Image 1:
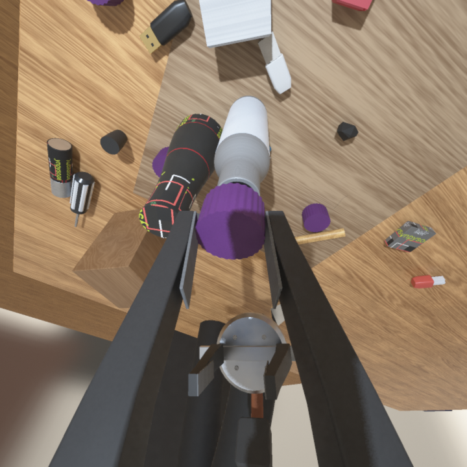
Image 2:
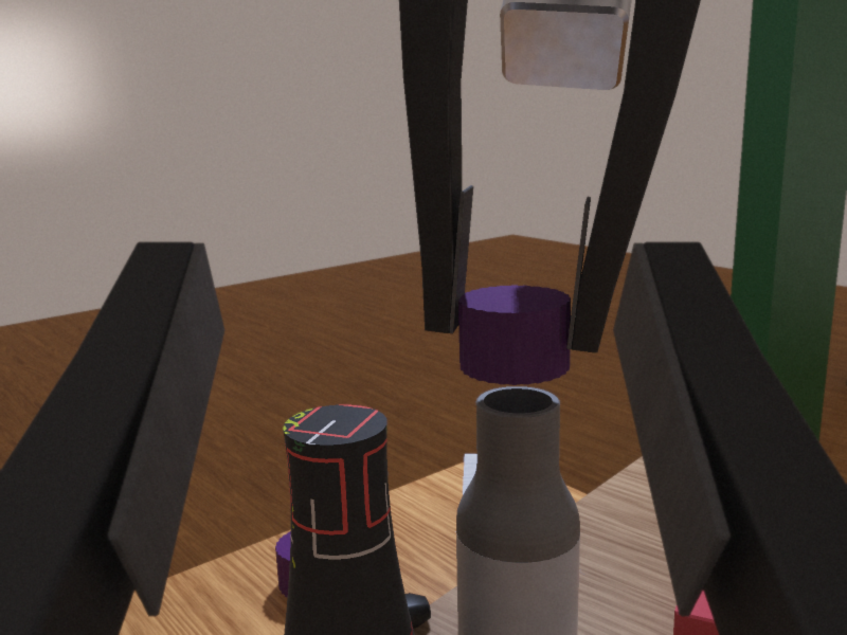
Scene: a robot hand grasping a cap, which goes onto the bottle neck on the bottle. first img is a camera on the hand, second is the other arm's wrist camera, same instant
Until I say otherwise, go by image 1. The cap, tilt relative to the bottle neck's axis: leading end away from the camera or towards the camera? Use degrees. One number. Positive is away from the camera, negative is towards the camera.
0
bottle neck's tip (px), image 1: (237, 197)
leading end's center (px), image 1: (233, 209)
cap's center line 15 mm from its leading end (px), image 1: (230, 231)
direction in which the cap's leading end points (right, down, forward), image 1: [0.10, -0.71, 0.70]
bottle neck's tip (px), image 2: (517, 400)
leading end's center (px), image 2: (514, 366)
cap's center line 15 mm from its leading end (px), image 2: (514, 313)
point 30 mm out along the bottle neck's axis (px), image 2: (518, 295)
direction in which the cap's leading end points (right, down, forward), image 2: [0.04, 0.96, 0.28]
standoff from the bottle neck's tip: 10.0 mm
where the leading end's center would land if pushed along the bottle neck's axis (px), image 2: (514, 400)
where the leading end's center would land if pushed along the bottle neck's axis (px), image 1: (235, 197)
